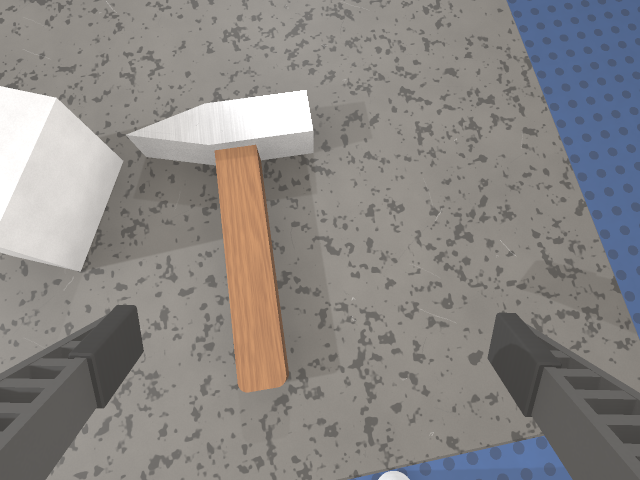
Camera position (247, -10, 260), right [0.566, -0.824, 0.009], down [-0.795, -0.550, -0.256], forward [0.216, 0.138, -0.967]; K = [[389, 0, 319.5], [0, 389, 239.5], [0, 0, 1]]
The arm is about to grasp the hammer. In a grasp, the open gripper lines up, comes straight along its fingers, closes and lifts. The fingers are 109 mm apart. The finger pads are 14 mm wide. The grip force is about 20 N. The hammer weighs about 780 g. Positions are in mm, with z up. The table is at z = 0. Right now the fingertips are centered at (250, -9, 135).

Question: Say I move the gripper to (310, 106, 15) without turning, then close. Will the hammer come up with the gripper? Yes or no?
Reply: Yes

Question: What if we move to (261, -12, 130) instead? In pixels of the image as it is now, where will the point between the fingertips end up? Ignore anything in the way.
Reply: (344, 311)

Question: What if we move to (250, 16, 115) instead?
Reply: (261, 295)
